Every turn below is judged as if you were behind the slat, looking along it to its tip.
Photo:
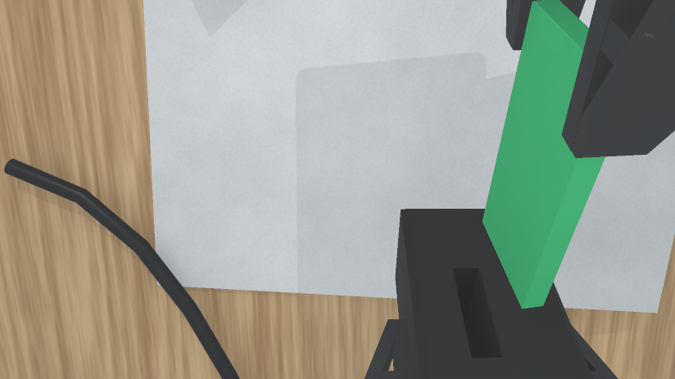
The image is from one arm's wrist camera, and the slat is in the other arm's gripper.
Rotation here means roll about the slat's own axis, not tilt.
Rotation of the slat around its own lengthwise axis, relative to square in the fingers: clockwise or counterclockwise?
counterclockwise
